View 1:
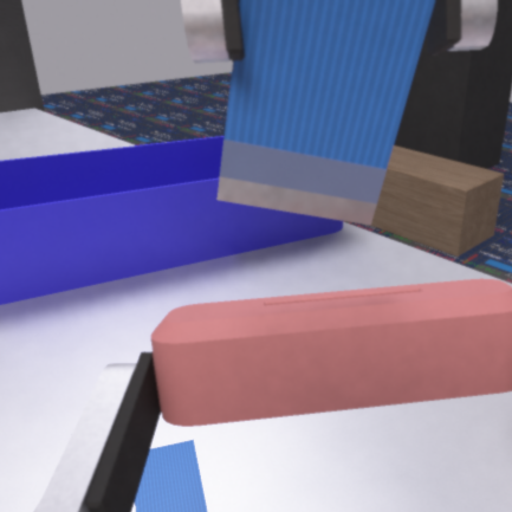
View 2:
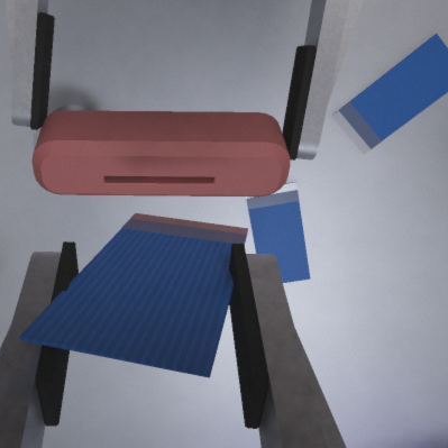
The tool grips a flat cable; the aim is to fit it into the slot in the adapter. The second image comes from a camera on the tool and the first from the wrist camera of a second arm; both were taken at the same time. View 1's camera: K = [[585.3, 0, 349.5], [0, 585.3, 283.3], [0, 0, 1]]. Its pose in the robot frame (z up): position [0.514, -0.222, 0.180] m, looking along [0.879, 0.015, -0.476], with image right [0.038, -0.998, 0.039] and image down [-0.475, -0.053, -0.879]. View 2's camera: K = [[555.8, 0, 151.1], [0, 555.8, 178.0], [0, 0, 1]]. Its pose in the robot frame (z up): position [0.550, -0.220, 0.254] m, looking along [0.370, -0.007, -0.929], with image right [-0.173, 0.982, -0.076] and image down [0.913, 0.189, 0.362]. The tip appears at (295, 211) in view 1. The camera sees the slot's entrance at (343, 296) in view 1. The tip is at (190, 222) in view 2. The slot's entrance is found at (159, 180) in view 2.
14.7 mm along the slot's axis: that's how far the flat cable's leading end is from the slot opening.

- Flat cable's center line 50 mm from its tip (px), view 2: (121, 337)
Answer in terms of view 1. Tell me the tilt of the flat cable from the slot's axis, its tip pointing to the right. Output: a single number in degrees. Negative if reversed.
-15
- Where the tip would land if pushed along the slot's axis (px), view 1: (303, 300)
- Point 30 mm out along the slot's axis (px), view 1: (331, 110)
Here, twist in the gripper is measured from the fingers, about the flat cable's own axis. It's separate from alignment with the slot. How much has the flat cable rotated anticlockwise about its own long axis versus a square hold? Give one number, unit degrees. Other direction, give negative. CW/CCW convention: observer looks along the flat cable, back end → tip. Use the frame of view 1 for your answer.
-3
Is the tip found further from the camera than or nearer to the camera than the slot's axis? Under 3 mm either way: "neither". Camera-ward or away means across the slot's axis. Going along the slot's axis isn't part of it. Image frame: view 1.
neither
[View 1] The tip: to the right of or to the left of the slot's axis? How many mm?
Left, 6.8 mm
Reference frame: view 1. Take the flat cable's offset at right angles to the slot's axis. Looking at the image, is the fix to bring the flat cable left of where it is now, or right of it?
The fix is to bring it right.
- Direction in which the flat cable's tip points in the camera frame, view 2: [0.25, -0.23, 0.94]
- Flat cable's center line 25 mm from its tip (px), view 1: (327, 52)
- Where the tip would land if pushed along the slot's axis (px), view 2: (187, 180)
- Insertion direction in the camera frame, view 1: [0.06, 0.97, 0.22]
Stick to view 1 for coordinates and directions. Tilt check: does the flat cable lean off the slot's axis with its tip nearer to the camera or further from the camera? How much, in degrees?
Further, 23°
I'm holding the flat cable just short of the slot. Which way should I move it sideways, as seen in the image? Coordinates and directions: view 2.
Left.
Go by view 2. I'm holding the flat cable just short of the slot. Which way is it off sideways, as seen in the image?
Right.
